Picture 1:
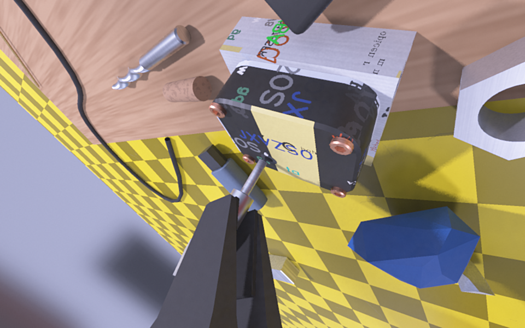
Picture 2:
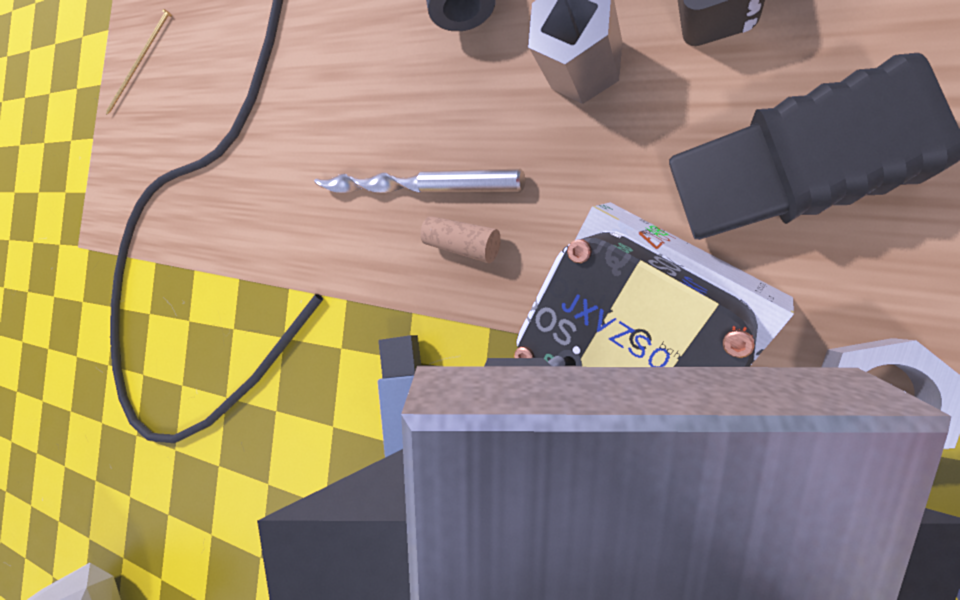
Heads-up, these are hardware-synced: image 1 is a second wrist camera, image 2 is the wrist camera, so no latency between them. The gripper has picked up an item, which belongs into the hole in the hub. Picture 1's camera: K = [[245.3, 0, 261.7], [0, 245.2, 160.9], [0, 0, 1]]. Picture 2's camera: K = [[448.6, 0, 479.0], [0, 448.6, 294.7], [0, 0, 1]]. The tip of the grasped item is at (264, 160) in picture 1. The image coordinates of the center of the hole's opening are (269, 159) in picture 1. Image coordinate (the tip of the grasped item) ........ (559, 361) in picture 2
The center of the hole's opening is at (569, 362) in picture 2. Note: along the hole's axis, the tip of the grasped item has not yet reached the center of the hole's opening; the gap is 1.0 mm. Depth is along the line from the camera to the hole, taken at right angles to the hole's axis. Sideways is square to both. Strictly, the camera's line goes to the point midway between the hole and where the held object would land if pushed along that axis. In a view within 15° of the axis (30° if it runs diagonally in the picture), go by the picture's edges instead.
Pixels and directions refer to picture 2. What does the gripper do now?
Tilt the item's rear end 3° toward the bottom of the picture and 3° toward the viewer, pivoting on its tip. Move the item 2.0 mm toward the bottom of the picture and 1.7 mm toward the viewer. Then guide it straight in.
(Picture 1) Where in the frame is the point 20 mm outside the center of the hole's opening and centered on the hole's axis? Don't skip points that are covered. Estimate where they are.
(248, 198)
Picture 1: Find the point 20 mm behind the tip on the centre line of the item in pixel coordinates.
(241, 198)
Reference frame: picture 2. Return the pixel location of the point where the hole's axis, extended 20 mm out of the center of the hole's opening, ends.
(540, 388)
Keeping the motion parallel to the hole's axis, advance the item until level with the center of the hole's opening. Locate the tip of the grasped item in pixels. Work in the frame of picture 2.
(561, 360)
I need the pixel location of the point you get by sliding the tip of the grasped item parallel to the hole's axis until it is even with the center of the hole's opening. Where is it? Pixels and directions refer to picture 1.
(265, 158)
